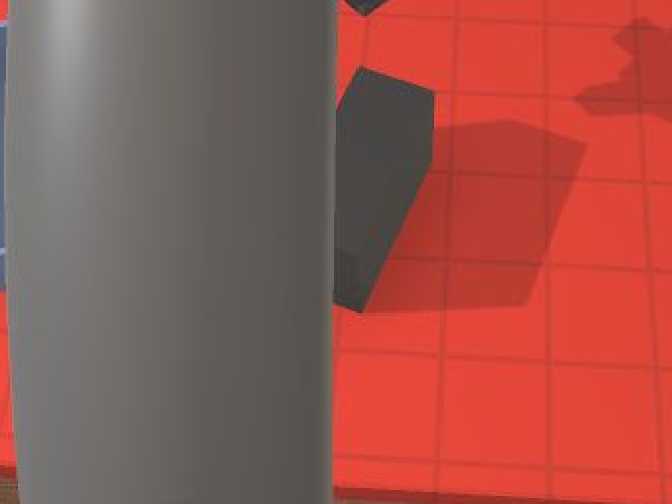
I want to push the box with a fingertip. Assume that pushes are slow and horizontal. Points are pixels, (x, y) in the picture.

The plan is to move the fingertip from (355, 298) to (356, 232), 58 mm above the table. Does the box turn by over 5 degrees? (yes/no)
no
